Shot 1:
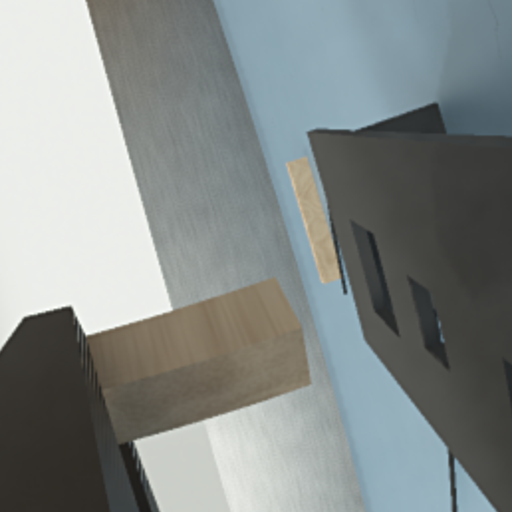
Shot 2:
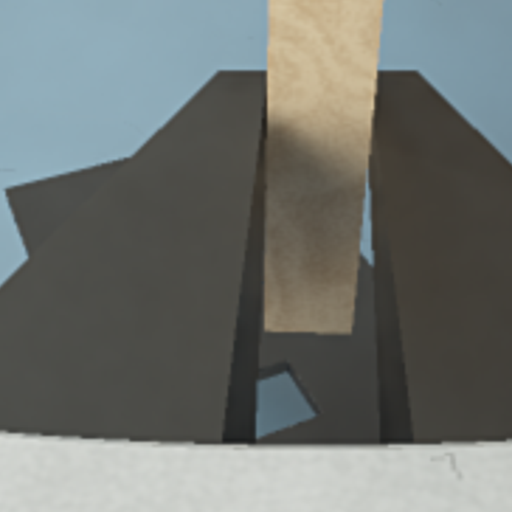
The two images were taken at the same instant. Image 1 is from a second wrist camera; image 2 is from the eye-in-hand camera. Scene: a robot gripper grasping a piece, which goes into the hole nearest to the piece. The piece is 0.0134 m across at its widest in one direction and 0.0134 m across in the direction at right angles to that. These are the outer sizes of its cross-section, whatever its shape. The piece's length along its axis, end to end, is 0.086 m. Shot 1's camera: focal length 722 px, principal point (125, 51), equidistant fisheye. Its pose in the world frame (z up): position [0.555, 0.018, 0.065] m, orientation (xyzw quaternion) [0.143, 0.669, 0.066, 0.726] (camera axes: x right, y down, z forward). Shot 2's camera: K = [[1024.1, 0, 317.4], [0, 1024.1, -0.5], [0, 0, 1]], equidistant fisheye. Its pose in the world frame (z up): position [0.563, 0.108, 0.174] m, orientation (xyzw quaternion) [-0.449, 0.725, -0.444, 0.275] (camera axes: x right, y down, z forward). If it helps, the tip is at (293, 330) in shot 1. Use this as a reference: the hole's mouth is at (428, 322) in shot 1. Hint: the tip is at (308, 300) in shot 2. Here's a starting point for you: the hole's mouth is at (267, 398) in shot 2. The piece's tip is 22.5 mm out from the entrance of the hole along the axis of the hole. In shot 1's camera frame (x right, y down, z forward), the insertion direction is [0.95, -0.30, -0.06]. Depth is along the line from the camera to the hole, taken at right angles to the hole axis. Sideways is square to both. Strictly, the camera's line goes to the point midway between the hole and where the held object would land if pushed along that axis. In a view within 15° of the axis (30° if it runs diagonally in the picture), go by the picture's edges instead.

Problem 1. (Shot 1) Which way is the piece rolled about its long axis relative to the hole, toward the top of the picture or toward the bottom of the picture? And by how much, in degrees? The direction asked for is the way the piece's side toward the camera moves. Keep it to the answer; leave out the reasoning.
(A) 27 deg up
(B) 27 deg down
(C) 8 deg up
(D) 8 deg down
B
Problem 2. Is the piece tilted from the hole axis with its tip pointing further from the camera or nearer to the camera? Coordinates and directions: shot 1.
Further
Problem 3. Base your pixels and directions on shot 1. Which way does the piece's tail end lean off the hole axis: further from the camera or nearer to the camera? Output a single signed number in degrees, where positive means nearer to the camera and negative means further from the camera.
+5
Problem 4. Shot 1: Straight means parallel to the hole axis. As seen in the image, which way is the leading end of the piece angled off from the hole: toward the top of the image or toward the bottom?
top
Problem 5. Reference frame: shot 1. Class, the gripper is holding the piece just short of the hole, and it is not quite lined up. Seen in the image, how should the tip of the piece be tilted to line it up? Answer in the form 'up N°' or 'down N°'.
down 2°
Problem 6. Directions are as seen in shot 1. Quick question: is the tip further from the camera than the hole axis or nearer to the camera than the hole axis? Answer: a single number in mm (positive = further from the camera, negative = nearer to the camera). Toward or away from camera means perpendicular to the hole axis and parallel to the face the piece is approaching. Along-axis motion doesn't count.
-4.0
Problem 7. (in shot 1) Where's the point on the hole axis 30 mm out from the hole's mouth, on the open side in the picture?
(259, 379)
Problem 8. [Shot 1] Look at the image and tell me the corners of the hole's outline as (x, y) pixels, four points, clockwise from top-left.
(407, 276), (432, 294), (449, 371), (424, 346)
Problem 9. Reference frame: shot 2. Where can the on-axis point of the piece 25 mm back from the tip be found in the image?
(314, 185)
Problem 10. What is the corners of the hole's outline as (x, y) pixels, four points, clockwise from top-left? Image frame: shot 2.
(214, 384), (286, 359), (322, 412), (246, 440)
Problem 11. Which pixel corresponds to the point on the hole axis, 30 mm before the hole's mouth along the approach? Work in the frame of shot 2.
(261, 272)
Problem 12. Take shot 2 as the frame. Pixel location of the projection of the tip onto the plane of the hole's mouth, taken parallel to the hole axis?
(309, 391)
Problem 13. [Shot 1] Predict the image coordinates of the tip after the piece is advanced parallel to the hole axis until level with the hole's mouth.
(422, 286)
